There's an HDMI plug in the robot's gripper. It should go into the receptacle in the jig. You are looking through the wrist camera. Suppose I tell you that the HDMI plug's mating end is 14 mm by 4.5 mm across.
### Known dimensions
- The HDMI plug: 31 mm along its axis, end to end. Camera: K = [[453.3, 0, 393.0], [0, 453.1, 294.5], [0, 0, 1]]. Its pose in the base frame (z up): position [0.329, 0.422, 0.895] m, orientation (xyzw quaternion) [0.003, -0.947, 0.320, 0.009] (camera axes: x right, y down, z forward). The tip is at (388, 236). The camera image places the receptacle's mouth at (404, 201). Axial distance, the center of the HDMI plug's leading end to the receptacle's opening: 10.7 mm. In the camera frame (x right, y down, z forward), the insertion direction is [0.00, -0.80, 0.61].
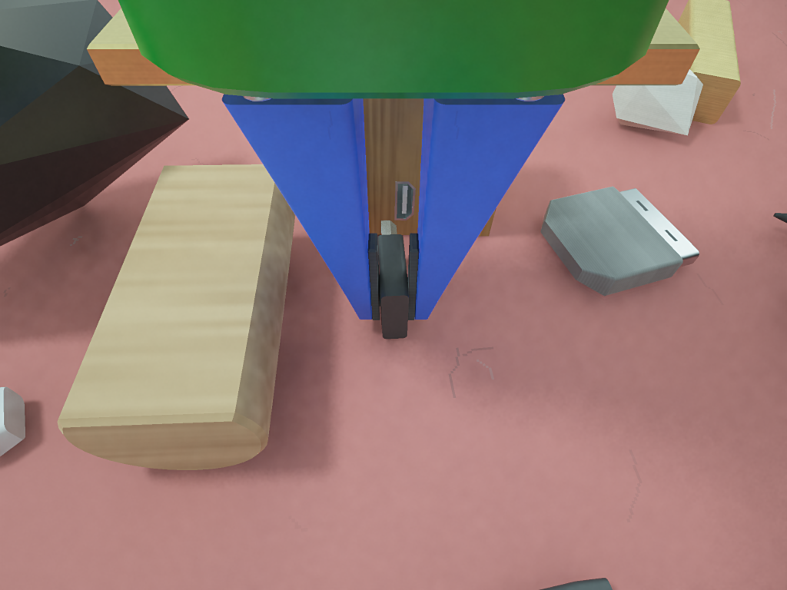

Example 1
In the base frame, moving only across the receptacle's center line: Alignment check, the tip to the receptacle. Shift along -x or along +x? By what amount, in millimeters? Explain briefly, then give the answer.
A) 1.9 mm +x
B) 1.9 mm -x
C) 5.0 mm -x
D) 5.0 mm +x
Move right ≈ 5.1 mm, along [-1.00, 0.00, 0.03]
Move to the far side ≈ -4.7 mm, along [-0.03, 0.00, -1.00]
x: 5.1 × -1.0 + -4.7 × -0.03 = -5.0 mm
Answer: C
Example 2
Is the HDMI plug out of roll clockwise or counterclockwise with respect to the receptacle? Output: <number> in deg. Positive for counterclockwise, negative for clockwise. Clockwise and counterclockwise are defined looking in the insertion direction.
1
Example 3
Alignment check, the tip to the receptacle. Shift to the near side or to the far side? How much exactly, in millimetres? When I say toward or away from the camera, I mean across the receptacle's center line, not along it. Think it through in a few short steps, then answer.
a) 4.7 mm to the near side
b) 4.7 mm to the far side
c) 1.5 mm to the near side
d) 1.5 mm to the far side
Tip at (388, 236), receptacle at (404, 201)
Gap along the axis ≈ 10.7 mm
Pushed straight in, it lands at (388, 213)
Its miss has a component of 11.3 px to the far side
Scale that way ≈ 2.39 px/mm
Offset = 11.3 / 2.39 = 4.7 mm
Answer: a
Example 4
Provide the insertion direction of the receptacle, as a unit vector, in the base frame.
[0.00, -1.00, 0.00]
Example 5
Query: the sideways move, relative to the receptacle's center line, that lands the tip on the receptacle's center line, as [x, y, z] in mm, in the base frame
[-4.9, 0.0, 4.9]
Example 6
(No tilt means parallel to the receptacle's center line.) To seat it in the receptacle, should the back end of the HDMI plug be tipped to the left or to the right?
left
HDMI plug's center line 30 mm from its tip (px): (394, 315)
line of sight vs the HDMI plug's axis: 44 degrees
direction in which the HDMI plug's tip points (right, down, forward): [-0.06, -0.78, 0.62]
